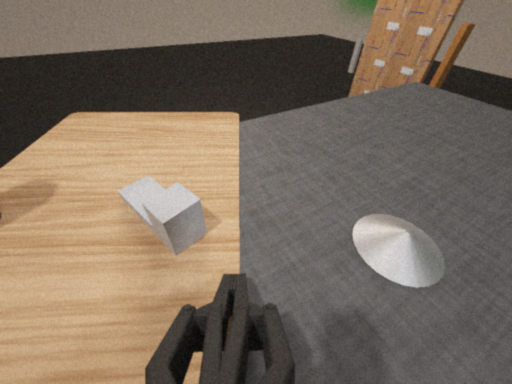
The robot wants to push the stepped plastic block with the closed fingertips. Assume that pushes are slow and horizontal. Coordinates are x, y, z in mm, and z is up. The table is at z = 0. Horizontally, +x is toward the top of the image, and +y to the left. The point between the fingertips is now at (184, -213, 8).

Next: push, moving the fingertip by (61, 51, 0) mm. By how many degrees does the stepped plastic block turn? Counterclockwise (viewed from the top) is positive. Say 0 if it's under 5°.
10

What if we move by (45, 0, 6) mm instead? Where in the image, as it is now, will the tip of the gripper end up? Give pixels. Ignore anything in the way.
(237, 232)

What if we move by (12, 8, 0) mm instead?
(224, 270)
